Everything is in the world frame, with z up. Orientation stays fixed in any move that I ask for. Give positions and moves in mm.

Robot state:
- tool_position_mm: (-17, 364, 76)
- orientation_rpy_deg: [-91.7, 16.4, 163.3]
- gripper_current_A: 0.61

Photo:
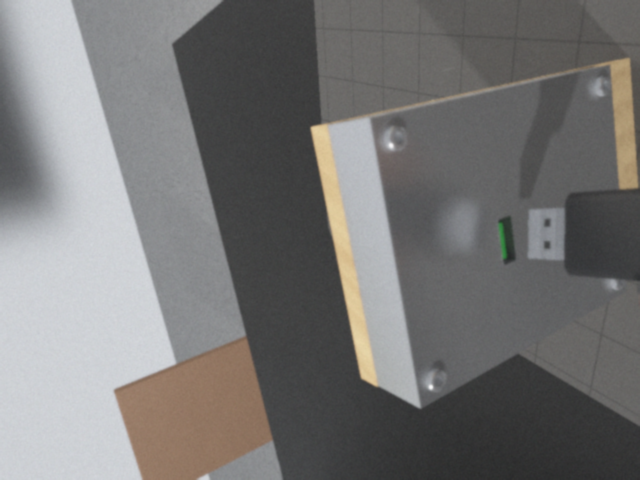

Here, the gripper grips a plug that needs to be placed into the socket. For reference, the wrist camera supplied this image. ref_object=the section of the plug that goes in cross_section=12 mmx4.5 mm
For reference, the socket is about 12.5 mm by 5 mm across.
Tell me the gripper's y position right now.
364
